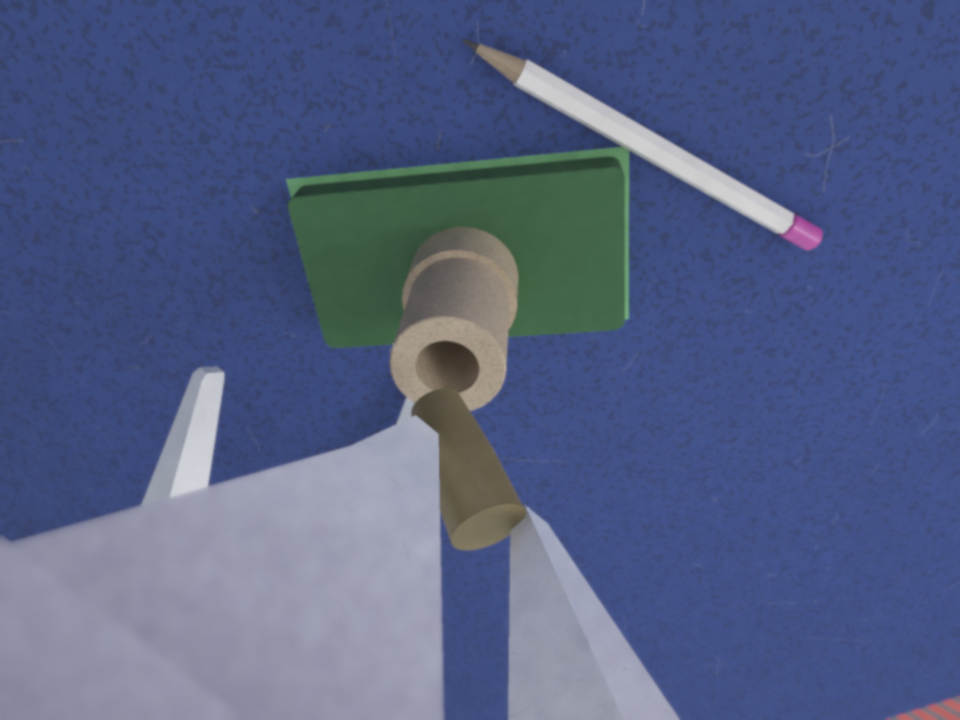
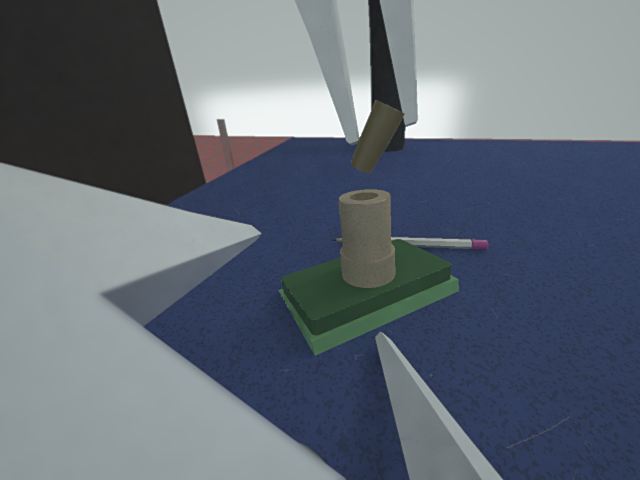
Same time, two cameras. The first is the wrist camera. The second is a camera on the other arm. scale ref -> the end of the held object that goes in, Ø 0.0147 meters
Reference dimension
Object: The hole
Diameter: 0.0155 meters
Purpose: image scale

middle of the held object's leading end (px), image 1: (436, 406)
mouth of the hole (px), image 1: (447, 368)
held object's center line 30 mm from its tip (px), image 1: (486, 521)
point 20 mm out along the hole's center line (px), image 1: (437, 419)
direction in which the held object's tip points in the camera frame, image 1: [-0.36, -0.71, 0.61]
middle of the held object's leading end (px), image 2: (360, 167)
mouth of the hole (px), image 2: (363, 196)
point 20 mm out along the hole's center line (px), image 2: (361, 158)
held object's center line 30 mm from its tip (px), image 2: (388, 109)
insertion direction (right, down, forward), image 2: [0.12, 0.91, 0.40]
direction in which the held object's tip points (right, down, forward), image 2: [-0.38, 0.80, 0.47]
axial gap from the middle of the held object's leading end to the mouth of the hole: 15.4 mm
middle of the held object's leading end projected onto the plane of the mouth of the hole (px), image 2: (362, 196)
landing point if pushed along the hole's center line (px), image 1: (443, 367)
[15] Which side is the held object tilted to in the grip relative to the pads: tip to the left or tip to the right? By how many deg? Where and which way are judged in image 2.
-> left, 42 degrees
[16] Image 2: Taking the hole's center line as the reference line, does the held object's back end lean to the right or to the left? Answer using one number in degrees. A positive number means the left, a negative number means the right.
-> -29
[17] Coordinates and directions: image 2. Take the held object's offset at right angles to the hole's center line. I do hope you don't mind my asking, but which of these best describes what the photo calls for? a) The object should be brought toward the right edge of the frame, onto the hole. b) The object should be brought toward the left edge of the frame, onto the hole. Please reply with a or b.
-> a
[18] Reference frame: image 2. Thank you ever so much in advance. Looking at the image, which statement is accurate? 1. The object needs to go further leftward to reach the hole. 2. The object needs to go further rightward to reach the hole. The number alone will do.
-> 2
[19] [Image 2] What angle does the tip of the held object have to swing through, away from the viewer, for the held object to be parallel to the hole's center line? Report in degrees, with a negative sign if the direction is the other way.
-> -3
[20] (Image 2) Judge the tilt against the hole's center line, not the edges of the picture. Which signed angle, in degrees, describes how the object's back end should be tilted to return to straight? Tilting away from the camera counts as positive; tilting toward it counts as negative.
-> +3°
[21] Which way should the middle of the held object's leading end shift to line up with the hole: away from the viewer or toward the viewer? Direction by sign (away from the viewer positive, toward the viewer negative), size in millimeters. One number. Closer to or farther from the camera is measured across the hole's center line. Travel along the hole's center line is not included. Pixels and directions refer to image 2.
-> 0.3
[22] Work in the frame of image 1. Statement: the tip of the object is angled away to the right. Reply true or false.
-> false
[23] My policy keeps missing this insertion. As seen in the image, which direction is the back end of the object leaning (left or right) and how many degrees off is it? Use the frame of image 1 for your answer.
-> Right, 27 degrees
